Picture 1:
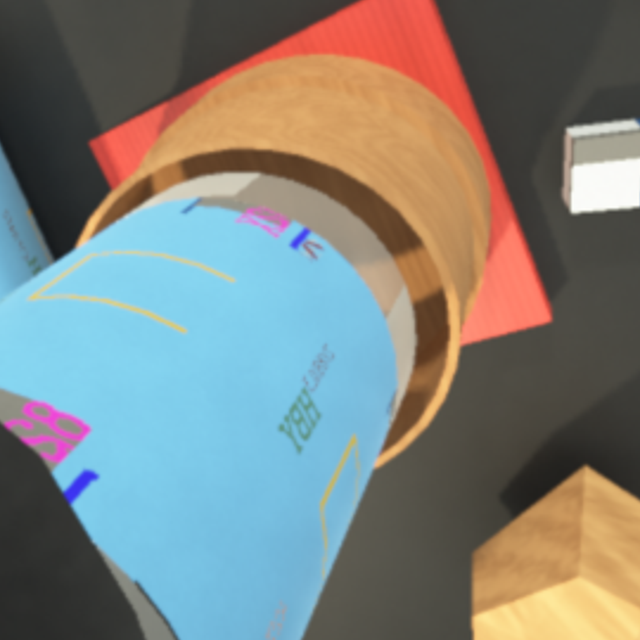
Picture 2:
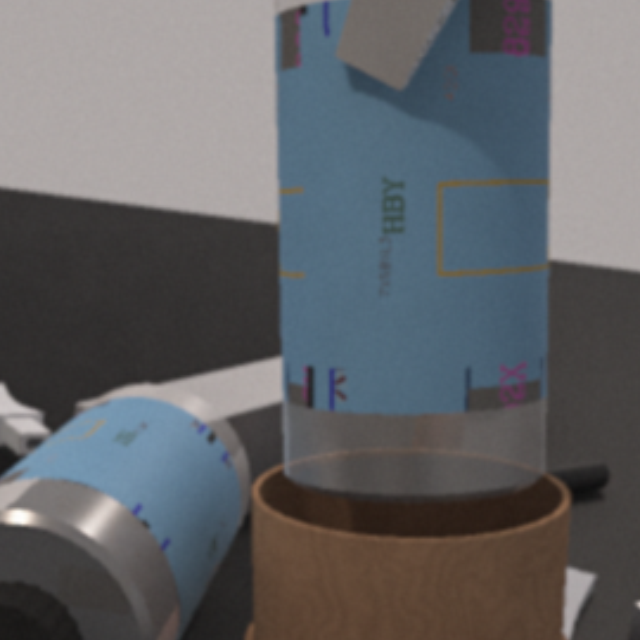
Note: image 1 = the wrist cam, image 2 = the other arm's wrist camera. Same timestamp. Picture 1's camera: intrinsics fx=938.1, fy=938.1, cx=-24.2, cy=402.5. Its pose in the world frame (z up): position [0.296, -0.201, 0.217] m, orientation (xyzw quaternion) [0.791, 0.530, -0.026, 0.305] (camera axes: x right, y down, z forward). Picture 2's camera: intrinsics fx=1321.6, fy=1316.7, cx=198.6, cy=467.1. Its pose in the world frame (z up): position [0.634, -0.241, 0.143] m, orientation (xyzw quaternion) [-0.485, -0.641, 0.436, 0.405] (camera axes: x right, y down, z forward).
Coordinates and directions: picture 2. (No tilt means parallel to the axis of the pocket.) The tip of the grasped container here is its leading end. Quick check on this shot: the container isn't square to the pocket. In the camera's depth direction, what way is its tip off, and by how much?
Toward the camera, 5°
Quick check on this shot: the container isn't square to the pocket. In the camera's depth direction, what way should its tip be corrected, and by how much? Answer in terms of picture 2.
Away from the camera, 5°
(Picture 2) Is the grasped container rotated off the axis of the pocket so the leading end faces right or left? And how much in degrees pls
1° right
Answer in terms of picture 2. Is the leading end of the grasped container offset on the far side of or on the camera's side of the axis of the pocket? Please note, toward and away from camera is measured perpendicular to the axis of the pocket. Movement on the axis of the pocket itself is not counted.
far side
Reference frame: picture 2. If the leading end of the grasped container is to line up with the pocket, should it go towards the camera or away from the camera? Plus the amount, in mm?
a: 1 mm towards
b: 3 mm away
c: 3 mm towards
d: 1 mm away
a
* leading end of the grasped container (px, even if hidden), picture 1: (243, 330)
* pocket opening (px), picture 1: (244, 331)
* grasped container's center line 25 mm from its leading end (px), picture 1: (194, 387)
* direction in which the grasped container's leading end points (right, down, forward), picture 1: [0.52, -0.42, 0.75]
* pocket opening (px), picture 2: (408, 489)
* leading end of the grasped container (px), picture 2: (412, 477)
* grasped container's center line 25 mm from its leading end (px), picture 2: (412, 363)
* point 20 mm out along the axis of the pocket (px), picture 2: (410, 400)
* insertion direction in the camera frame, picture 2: [0.02, 0.96, 0.28]
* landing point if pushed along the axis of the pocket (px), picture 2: (412, 487)
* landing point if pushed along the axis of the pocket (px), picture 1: (246, 323)
